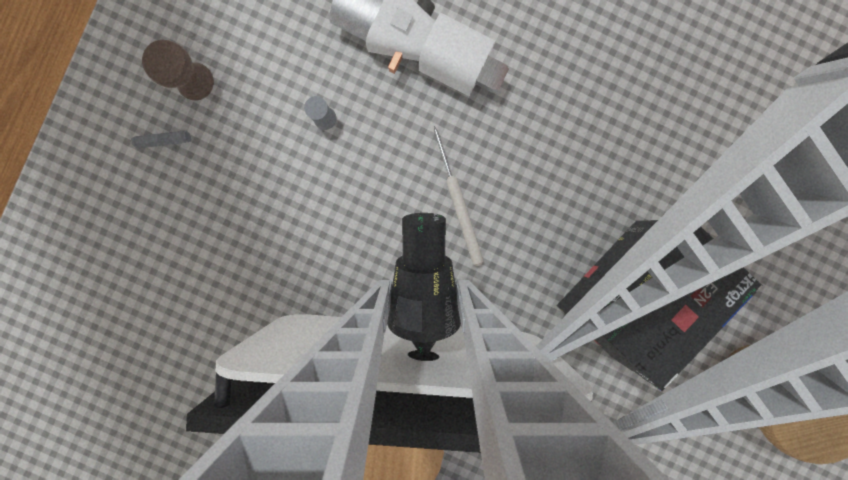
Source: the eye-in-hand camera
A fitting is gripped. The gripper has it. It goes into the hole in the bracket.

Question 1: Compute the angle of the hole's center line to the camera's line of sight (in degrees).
71.1
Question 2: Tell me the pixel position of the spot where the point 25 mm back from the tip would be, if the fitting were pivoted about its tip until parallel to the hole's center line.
[428, 291]
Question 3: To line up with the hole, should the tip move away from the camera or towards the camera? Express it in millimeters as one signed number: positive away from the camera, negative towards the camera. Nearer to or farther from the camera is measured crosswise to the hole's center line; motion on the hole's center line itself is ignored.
0.2
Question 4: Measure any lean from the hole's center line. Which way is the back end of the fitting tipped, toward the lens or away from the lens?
Toward the lens
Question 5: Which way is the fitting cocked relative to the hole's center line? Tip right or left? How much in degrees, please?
4.0° right
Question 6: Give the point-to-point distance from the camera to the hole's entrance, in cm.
16.5 cm
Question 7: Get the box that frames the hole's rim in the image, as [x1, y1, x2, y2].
[407, 350, 439, 361]
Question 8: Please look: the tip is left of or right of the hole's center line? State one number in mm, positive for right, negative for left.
0.0
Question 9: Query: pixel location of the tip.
[423, 350]
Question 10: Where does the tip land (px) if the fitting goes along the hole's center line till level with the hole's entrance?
[423, 355]
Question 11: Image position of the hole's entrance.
[423, 355]
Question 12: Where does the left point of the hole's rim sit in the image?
[407, 353]
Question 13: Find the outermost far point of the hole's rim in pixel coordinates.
[423, 350]
